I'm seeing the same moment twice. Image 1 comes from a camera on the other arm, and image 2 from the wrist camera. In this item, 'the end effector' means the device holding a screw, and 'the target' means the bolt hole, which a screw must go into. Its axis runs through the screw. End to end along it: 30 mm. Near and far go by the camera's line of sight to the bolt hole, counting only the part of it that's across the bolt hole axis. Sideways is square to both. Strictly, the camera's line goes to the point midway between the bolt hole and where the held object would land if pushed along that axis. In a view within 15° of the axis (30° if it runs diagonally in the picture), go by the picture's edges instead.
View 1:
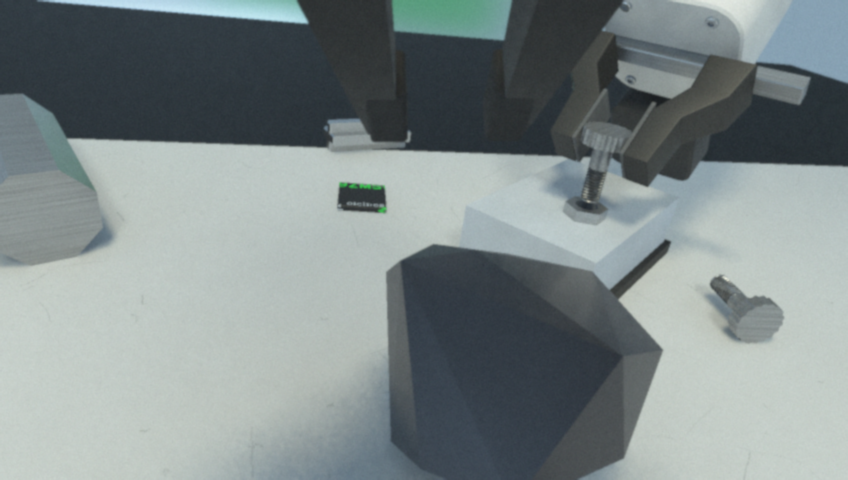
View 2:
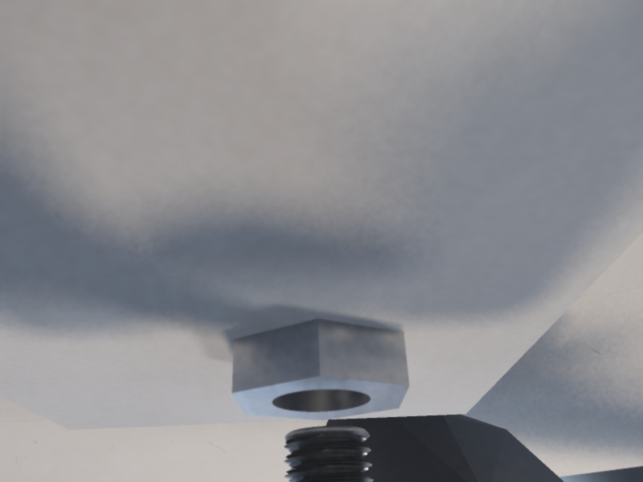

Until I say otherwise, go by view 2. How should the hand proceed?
It's lined up and straight, so slide it straight in.
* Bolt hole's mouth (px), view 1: (586, 205)
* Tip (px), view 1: (589, 199)
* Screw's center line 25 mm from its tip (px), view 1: (605, 141)
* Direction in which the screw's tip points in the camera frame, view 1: [-0.12, 0.87, 0.48]
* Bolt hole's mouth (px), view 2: (321, 401)
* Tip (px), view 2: (326, 433)
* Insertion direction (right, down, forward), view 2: [-0.04, -0.88, 0.47]
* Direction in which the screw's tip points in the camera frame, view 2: [-0.04, -0.88, 0.47]
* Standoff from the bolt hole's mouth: 2.9 mm
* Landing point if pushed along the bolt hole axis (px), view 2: (325, 401)
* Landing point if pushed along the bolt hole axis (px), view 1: (587, 205)
